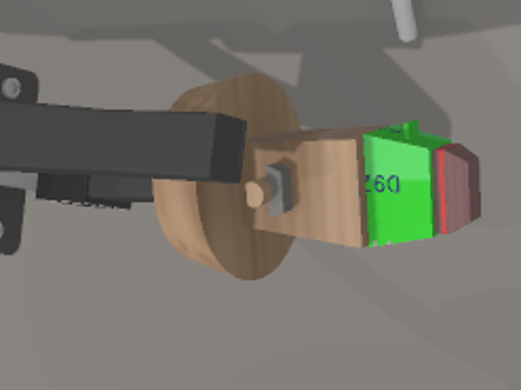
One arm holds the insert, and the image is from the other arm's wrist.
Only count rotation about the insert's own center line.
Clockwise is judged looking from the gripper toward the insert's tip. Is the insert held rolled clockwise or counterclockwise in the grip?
Clockwise
